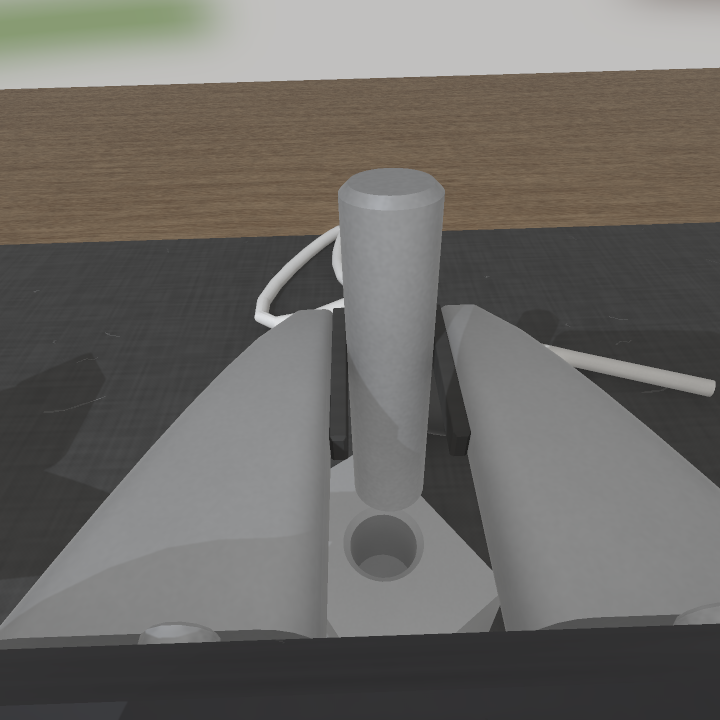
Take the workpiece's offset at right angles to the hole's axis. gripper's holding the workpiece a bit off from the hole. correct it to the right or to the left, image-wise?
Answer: to the left
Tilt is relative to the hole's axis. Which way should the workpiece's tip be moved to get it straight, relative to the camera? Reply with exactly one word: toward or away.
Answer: away
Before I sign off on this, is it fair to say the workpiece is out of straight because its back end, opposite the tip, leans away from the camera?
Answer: Yes
